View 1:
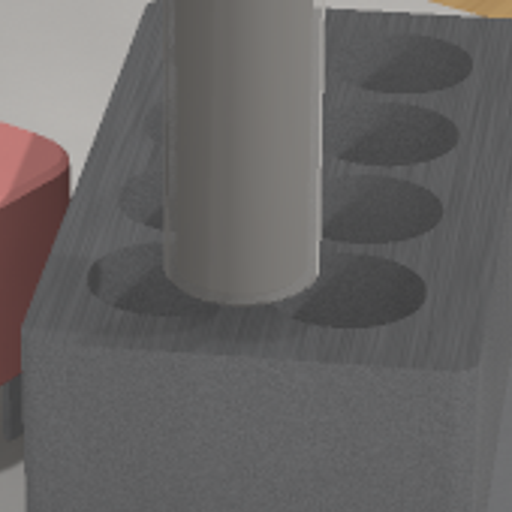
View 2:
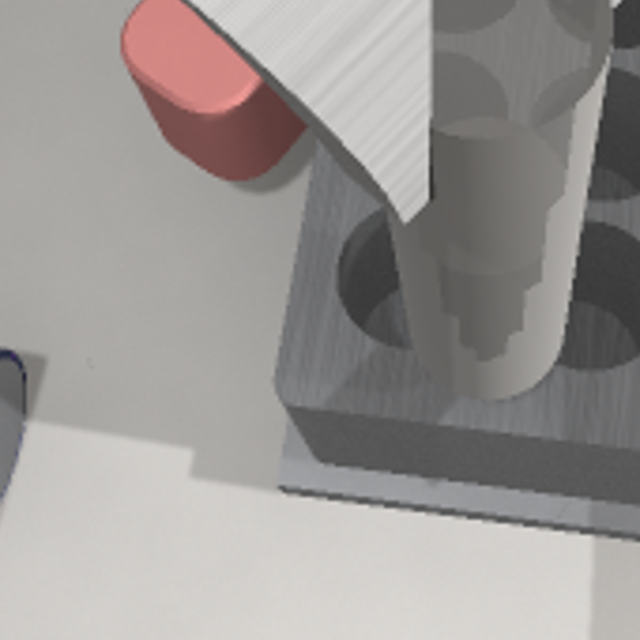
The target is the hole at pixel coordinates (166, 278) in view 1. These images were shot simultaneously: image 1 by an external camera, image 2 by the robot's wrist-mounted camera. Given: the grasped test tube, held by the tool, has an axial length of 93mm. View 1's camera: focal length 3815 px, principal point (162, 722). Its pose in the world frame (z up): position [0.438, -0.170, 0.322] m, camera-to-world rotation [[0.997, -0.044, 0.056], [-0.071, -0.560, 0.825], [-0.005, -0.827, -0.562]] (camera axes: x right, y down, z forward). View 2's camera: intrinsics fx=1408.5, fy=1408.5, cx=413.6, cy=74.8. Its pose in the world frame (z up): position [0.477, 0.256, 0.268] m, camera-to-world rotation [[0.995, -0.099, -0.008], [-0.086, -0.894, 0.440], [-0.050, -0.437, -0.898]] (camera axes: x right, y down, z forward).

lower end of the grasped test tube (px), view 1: (241, 273)
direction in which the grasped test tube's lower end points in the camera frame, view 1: [0.00, 0.83, 0.56]
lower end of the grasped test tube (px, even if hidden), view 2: (487, 325)
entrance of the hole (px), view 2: (413, 273)
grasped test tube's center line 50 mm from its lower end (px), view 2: (485, 200)
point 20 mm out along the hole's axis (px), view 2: (405, 228)
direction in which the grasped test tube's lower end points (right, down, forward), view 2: [0.05, 0.44, 0.90]
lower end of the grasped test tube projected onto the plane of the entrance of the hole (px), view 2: (487, 336)
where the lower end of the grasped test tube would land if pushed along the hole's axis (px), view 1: (241, 310)
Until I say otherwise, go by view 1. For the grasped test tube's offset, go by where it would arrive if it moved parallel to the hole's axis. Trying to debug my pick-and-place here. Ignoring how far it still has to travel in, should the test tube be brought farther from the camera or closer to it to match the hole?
Farther
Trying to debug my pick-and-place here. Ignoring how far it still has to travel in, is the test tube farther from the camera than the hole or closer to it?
Closer
